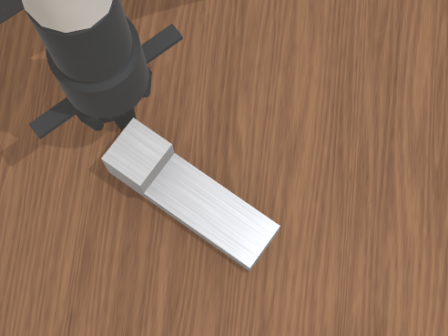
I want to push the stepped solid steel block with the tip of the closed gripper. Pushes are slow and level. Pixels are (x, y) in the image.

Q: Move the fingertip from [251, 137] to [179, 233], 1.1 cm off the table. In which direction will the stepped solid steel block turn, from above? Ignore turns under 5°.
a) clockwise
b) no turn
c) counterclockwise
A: a
